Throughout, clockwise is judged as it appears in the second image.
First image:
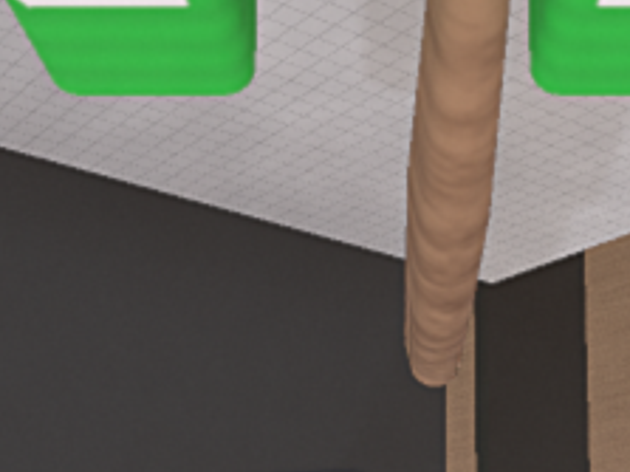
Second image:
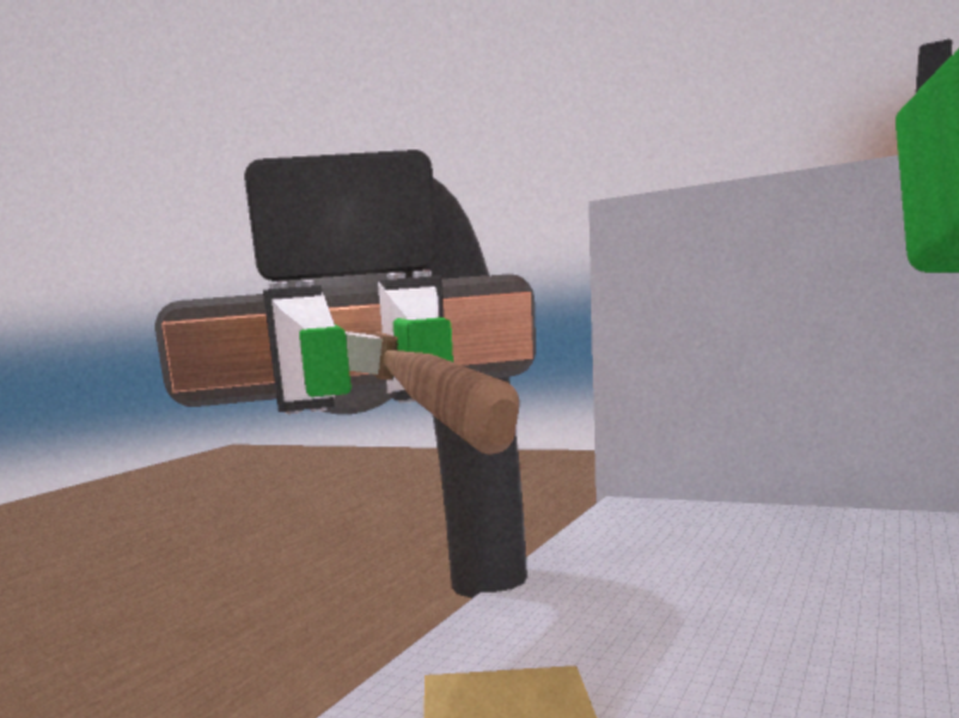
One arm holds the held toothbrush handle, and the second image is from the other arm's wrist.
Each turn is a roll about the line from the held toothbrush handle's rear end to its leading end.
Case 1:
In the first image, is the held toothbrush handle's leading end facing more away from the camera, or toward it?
away
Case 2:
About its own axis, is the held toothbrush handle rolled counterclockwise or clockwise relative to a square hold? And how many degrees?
13° clockwise
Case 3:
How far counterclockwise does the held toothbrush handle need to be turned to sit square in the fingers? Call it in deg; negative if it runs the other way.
13
